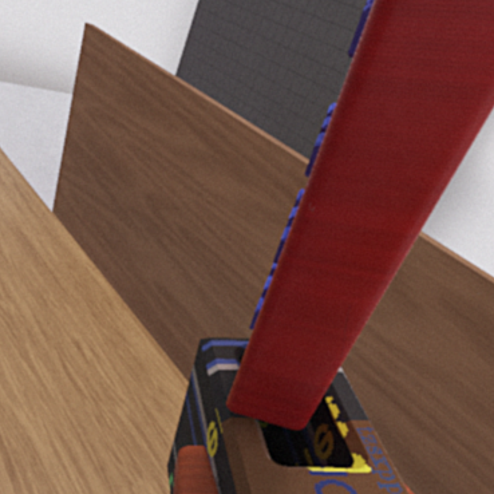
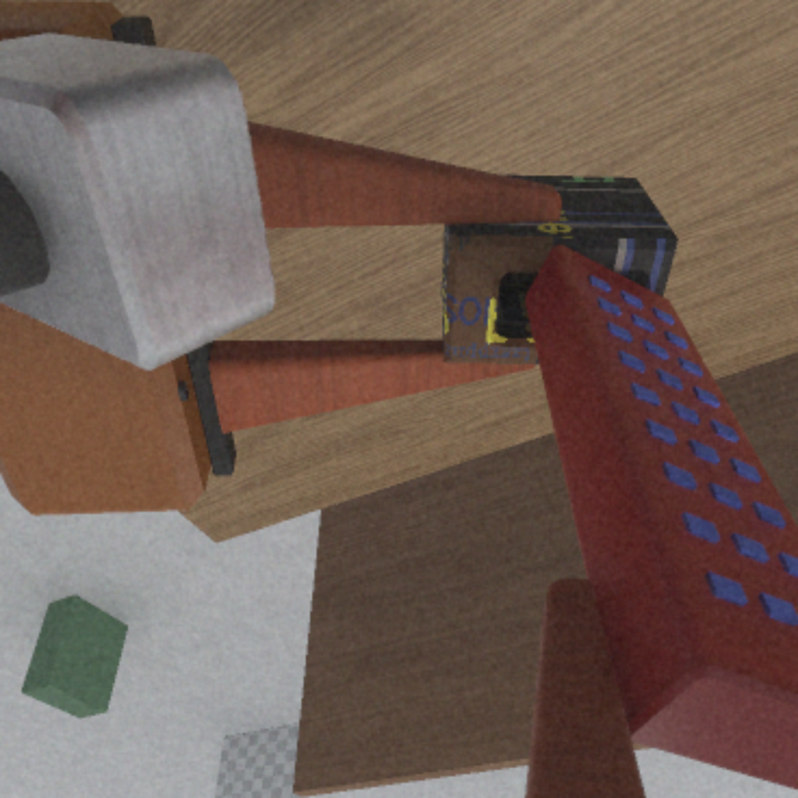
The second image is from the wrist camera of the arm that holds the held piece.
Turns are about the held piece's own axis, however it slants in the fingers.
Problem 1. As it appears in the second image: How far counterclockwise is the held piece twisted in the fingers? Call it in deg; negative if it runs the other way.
-23
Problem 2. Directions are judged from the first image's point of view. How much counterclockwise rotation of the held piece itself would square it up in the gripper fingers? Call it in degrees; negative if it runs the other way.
23
